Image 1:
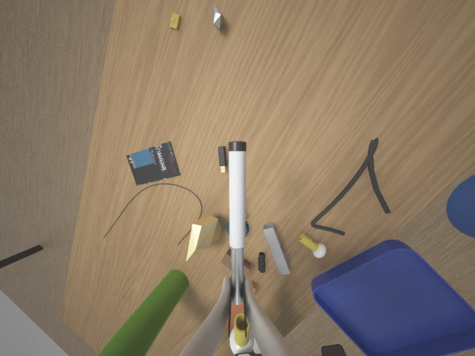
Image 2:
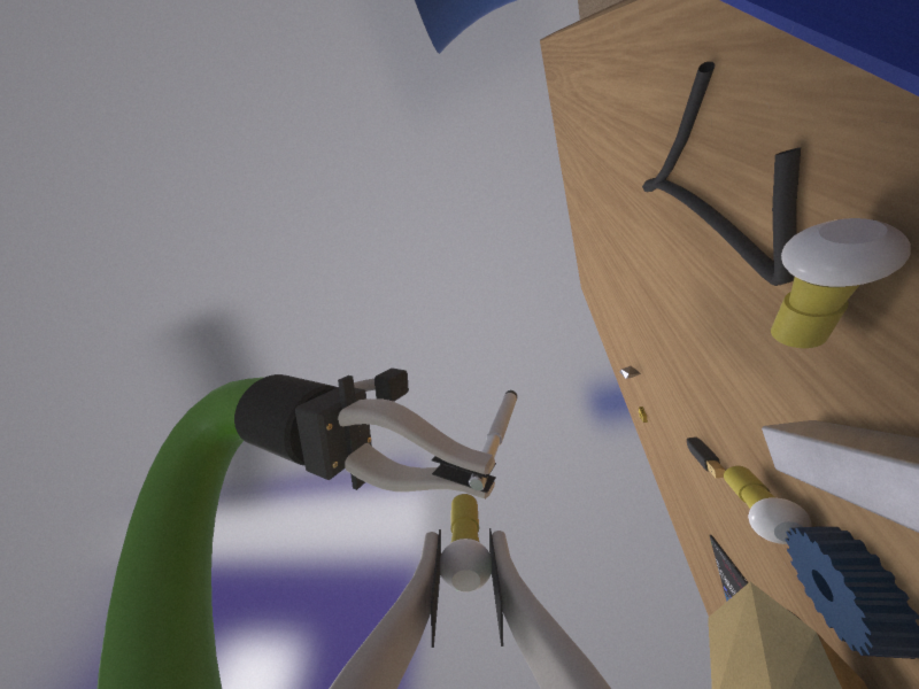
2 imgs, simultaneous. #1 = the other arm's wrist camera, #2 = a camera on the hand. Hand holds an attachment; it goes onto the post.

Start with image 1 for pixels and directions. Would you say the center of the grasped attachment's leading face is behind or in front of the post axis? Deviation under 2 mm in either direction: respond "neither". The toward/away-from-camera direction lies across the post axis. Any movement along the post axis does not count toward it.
neither
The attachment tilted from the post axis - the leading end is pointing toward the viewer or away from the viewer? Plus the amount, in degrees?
18 degrees toward
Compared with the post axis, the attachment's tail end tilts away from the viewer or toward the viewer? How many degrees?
18 degrees away
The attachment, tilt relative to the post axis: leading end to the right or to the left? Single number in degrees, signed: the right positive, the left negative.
0
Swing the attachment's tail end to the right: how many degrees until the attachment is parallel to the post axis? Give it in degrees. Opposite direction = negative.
0
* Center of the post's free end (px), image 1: (237, 300)
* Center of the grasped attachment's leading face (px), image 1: (242, 322)
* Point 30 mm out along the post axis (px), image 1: (237, 328)
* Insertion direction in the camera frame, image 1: [0.00, -0.99, -0.15]
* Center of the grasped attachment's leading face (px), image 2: (464, 504)
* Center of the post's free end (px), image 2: (476, 484)
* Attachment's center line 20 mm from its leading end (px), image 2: (465, 534)
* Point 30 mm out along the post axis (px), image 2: (461, 521)
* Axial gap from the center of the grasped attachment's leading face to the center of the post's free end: 21.9 mm
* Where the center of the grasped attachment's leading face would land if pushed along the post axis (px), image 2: (474, 478)
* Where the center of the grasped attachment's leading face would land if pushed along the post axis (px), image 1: (242, 301)
